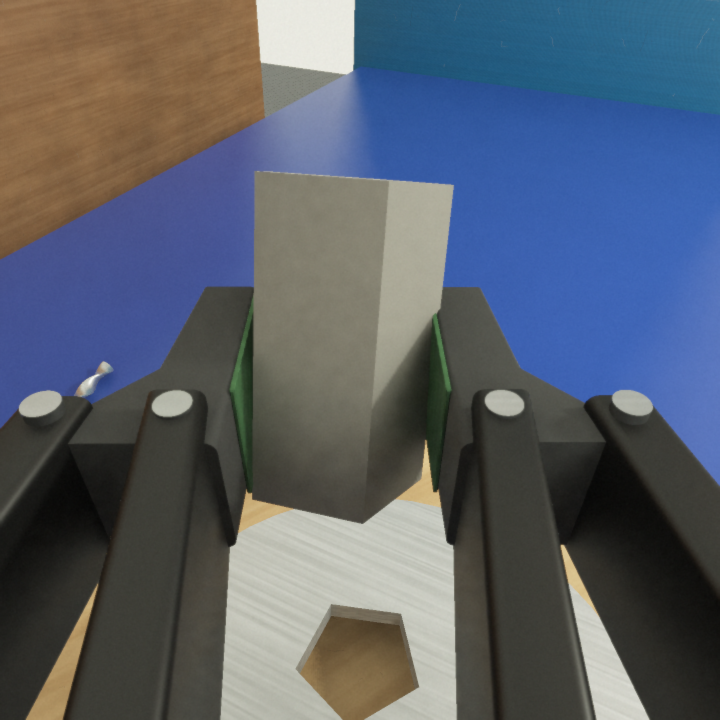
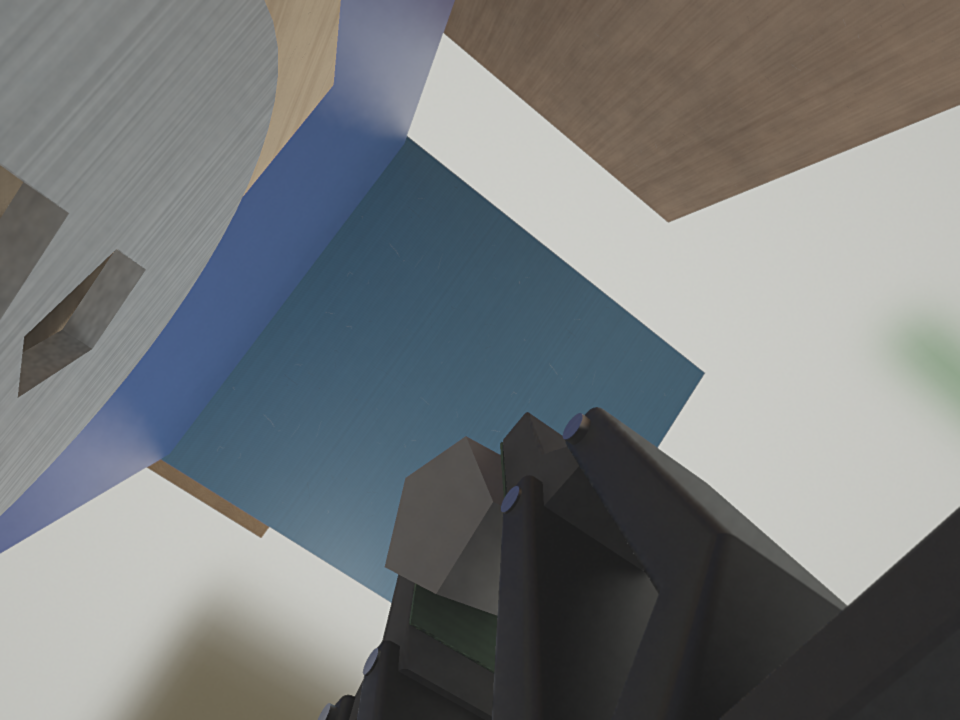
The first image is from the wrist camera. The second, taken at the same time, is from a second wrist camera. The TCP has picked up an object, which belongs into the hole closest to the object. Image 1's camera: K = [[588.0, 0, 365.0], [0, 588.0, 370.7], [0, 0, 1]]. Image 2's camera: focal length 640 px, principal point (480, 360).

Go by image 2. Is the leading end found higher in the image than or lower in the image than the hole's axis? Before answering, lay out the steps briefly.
Leading end at (435, 513), hole at (82, 319)
Gap along the axis ≈ 66.7 mm
Pushed straight in, it lands at (100, 289)
Its miss has a component of 35.0 px toward the top of the picture
Scale that way ≈ 6.46 px/mm
Offset = 35.0 / 6.46 = 5.4 mm
Final answer: Higher
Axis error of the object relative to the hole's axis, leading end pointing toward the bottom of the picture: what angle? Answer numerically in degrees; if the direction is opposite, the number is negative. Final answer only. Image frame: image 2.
8
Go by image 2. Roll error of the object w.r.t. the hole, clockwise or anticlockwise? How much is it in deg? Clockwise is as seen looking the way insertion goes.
Anticlockwise, 26 degrees
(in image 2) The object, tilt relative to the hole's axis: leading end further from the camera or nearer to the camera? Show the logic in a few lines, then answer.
If it were straight, the object would be seen about 105° from end-on
It's seen about 125° from end-on
Its rear end leans 125 - 105 = 20° further from the camera, so its leading end points nearer to the camera
Final answer: Nearer
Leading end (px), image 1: (332, 475)
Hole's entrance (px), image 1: (359, 657)
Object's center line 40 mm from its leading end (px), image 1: (346, 232)
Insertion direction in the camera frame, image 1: [-0.03, 0.77, 0.64]
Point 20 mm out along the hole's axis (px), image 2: (190, 390)
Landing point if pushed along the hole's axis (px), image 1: (333, 657)
